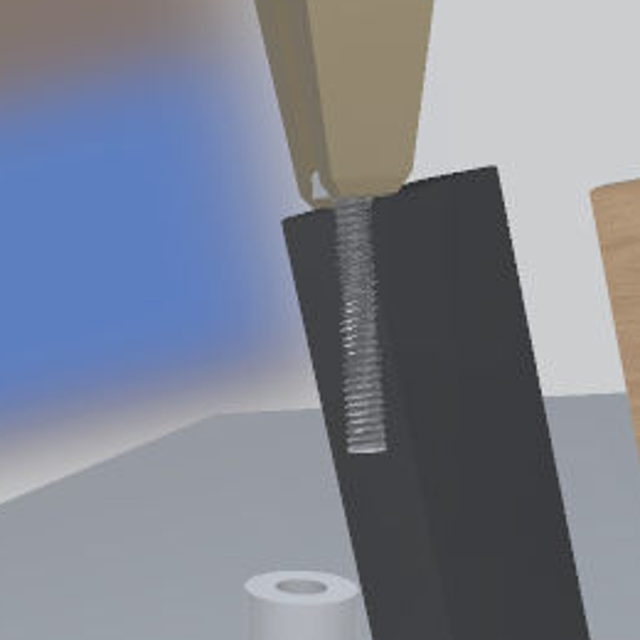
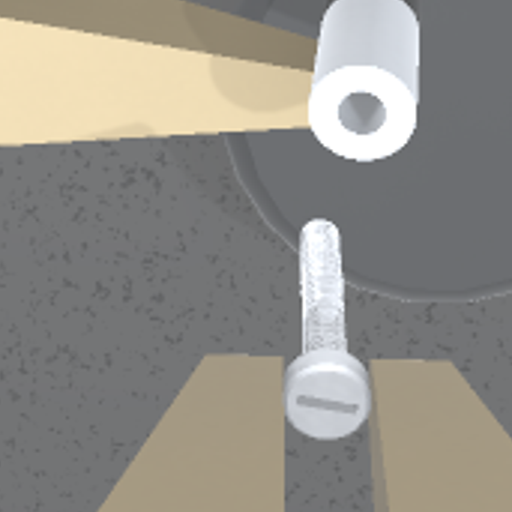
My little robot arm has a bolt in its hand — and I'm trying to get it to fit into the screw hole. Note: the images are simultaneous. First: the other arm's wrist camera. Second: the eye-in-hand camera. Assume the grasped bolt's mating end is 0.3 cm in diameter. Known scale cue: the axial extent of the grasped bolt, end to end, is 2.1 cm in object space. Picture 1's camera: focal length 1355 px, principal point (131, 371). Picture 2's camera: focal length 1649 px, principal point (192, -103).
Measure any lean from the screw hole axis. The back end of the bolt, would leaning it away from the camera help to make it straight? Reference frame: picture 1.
No
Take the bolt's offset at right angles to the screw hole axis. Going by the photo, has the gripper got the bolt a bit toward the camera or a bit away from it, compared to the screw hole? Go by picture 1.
A bit toward the camera, 1.7 mm.
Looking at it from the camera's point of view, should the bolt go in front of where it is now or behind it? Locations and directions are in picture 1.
behind
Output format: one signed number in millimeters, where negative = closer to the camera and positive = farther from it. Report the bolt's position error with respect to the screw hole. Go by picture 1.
-1.7
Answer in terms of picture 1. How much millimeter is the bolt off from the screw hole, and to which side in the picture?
4.8 mm to the right
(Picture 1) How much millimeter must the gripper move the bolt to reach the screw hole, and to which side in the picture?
4.8 mm to the left
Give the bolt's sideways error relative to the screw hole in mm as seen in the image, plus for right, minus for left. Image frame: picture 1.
+4.8 mm
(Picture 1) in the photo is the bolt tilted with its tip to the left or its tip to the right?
right
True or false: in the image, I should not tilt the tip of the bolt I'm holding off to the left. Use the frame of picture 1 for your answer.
False
